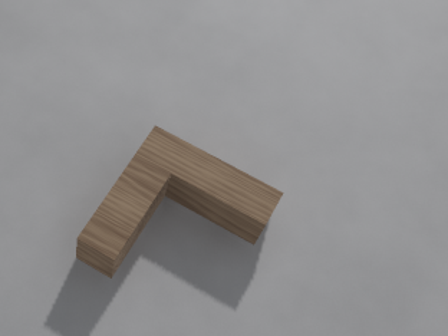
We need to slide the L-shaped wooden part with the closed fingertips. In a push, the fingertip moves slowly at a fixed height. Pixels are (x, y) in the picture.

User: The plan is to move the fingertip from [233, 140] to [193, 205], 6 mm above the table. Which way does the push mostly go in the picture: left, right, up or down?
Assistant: down

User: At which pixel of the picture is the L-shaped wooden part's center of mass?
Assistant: [169, 197]

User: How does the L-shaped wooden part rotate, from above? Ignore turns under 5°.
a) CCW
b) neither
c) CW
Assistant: c
